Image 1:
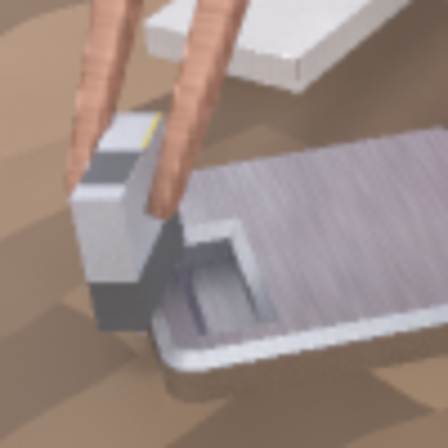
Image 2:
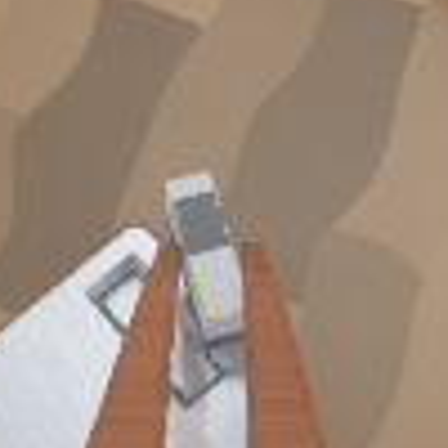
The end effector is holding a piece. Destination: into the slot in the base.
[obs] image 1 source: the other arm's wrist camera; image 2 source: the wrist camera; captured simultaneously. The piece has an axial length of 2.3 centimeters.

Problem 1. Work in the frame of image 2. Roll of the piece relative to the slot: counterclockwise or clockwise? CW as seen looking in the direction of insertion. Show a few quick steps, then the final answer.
Across its lower end, its midline runs from x=185, y=288 to x=224, y=277
Matched to the slot, that would run from x=189, y=295 to x=220, y=270
So it's rolled about 24° clockwise
Answer: clockwise

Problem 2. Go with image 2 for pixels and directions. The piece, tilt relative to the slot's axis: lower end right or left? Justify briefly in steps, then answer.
Lower end at x=205, y=282
20 mm back along its center line: x=207, y=248
If it were straight, that would be at x=198, y=248
The difference has a component of 8.5 px right
At about 6.08 px/mm, that's 8.5 / 6.08 = 1.4 mm
Its tail end leans asin(1.4 / 20) = 4° that way, so its lower end points left
Answer: left

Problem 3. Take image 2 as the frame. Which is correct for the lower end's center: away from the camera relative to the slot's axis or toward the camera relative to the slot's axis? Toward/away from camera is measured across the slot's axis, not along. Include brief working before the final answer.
Image 2: lower end at x=205, y=282, slot at x=158, y=329
Image 1: lower end at x=143, y=286, slot at x=219, y=274
Let g be the gap along the axis, d the offset away from image 2's camera, and s the offset to the right in image 2
s ≈ 10.2 mm
In image 2 it looks 5.1 mm out along the axis: 0.26 g + 0.96 d - 0.09 s = 5.1
In image 1 it looks -0.7 mm out along the axis: 0.83 g - 0.54 d + 0.16 s = -0.7
Solving: g = 1.1 mm, d = 6.0 mm
Answer: away

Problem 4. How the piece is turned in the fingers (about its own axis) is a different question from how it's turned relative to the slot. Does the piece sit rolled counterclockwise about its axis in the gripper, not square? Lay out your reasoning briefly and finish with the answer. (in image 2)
Across its lower end, its midline runs from x=185, y=288 to x=224, y=277
Square in the fingers, that would run from x=184, y=282 to x=225, y=282
So it's rolled about 17° counterclockwise
Answer: yes

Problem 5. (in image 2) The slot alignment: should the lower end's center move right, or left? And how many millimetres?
left, 10.2 mm

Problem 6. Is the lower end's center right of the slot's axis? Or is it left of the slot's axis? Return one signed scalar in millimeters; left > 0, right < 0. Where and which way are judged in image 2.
-10.2
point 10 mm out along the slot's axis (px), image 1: x=214, y=218
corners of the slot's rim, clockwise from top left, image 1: x=177, y=235, x=228, y=226, x=264, y=315, x=209, y=326
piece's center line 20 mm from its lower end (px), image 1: x=120, y=170
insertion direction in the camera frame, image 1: [0.08, 0.83, 0.56]
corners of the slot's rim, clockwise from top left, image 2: x=97, y=292, x=132, y=264, x=221, y=366, x=186, y=396
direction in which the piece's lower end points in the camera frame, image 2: [-0.04, 0.36, 0.93]
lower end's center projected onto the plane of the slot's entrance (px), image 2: x=205, y=284
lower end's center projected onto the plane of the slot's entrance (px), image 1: x=144, y=292

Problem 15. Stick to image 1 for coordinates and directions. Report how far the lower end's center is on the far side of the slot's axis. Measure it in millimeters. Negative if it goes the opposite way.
-2.5

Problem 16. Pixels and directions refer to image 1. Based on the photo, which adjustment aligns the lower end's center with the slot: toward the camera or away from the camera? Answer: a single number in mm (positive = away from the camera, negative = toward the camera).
2.5

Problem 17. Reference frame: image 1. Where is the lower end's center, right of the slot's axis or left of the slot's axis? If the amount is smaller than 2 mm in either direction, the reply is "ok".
left
